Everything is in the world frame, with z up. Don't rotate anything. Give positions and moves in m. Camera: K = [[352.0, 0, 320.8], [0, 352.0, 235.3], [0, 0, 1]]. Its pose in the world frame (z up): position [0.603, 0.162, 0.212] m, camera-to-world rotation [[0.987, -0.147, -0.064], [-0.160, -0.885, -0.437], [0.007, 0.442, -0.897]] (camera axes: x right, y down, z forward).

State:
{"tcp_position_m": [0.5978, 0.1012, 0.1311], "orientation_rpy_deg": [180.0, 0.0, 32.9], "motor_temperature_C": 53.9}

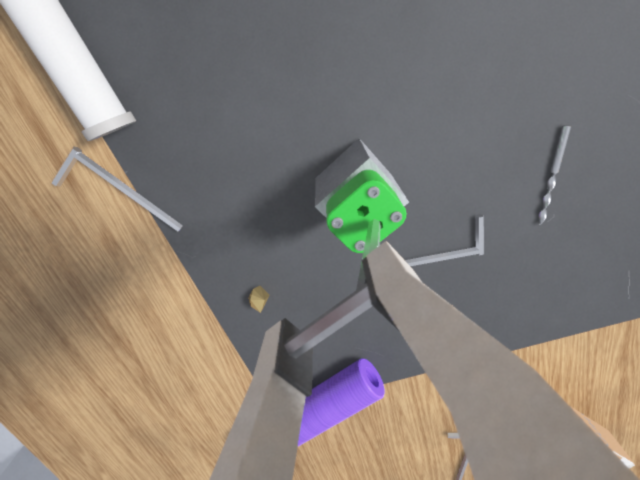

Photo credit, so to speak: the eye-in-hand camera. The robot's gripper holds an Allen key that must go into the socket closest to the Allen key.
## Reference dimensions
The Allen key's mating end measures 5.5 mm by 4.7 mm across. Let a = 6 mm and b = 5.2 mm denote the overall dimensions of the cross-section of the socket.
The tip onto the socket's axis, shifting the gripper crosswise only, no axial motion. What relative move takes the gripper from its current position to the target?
[0.0015, -0.0026, 0.0000]
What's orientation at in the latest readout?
[180.0, 0.0, 32.9]
